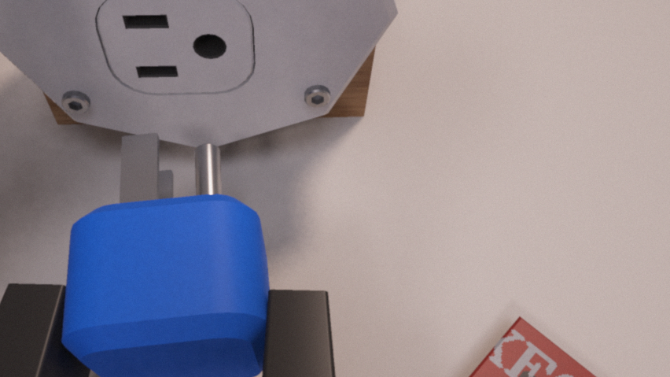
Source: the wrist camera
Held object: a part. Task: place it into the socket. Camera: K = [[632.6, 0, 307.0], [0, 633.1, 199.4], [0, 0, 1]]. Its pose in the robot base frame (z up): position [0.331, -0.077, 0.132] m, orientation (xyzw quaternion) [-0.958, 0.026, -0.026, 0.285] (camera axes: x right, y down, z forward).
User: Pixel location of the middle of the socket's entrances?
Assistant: [178, 47]
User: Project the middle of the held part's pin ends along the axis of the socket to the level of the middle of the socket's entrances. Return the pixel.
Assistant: [180, 83]
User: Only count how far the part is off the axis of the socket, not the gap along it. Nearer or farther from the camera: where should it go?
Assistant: nearer
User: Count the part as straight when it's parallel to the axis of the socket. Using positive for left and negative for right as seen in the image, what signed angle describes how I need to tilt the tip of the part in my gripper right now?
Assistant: -3°
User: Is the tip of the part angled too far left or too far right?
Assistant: Too far left
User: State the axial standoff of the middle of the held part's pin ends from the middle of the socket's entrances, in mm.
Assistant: 17.7
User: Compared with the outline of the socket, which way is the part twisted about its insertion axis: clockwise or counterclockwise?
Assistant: It's twisted counterclockwise.
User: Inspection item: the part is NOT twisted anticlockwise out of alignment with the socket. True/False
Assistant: False
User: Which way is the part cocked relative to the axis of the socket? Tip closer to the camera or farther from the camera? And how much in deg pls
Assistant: 4° closer
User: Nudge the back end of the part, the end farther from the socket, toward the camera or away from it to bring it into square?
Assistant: Toward the camera
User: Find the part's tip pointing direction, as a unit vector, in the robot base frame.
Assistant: [-0.04, 1.00, 0.07]
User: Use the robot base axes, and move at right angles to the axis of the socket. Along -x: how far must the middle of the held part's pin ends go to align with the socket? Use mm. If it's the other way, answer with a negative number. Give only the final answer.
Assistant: -1.0
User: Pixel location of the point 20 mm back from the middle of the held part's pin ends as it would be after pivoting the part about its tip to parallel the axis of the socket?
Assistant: [170, 244]
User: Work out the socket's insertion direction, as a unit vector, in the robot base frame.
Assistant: [0.00, 1.00, 0.00]
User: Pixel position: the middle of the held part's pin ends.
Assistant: [176, 152]
